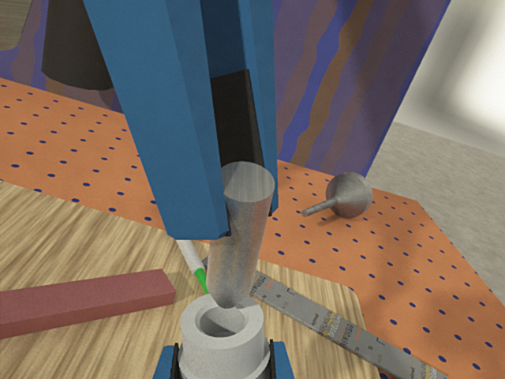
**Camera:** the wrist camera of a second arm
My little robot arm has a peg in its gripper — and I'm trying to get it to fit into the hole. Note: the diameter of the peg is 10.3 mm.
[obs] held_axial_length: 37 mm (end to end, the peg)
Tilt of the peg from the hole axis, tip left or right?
left
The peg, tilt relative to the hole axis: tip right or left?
left
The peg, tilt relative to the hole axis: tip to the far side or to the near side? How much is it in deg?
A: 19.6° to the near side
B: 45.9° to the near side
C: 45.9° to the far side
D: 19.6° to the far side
D
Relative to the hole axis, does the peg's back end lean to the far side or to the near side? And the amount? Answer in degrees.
near side, 19.6°
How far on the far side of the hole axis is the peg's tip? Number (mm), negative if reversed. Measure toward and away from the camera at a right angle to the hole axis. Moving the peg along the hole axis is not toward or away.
+1.7
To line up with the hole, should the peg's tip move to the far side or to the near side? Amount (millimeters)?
near side, 1.7 mm
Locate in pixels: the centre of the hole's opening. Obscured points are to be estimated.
[222, 317]
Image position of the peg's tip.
[226, 297]
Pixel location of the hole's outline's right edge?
[244, 315]
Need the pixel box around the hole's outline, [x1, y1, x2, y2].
[199, 302, 244, 334]
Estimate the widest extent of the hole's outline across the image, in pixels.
46 px
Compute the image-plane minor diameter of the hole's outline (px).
31 px
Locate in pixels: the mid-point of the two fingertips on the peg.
[227, 225]
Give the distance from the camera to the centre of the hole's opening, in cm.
10.5 cm
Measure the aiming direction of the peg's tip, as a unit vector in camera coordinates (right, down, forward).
[-0.13, 0.71, 0.69]
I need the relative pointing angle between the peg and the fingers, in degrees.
40.1°
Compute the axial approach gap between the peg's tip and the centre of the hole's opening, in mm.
4.2 mm
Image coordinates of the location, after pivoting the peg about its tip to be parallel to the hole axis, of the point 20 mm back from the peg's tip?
[222, 222]
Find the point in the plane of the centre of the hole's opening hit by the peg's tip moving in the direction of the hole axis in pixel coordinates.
[227, 312]
